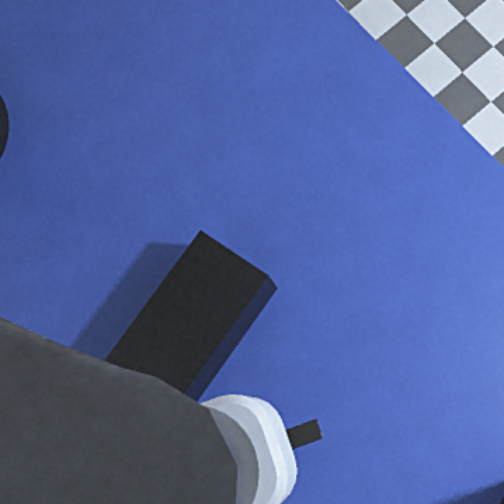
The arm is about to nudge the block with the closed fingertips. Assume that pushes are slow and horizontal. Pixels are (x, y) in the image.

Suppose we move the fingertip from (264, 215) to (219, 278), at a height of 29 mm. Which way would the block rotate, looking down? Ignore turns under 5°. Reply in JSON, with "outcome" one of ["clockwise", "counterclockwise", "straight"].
{"outcome": "straight"}
